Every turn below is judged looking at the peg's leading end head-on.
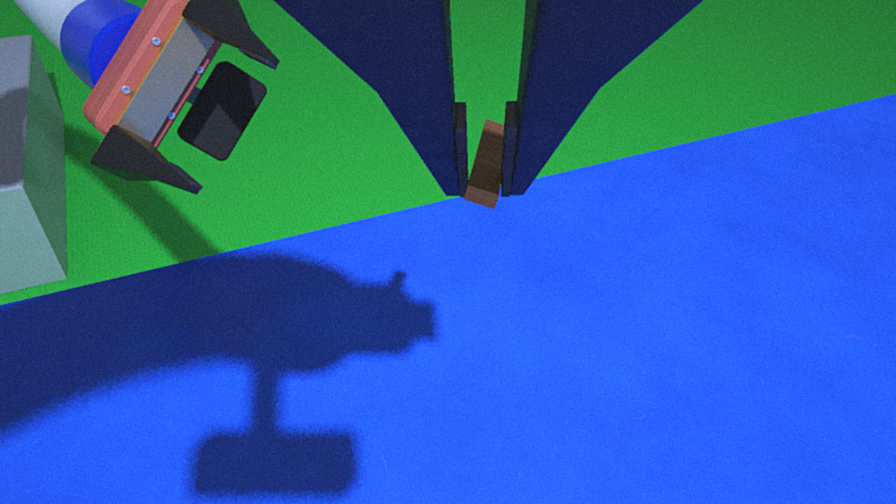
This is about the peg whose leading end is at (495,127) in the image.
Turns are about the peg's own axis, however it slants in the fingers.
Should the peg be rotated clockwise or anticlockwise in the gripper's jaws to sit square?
clockwise
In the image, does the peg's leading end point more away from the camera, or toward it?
away
